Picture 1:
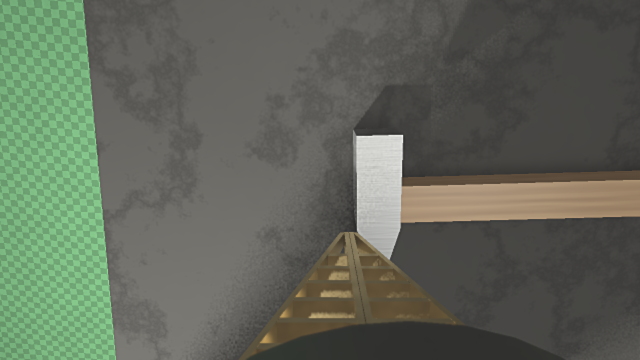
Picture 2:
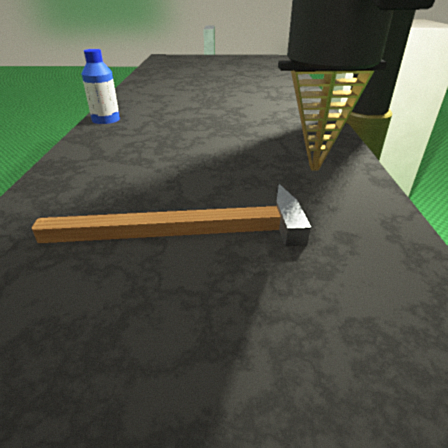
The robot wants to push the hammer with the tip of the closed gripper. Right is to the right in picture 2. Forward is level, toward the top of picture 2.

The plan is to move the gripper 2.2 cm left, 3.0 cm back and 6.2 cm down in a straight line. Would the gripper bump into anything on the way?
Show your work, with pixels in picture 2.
Path of the gripper's tip: (314, 169) to (289, 238)
Height above the table: 6.7 cm to 0.5 cm
After 5.3 cm, a finger hits the hammer at (295, 218).
Answer: Yes
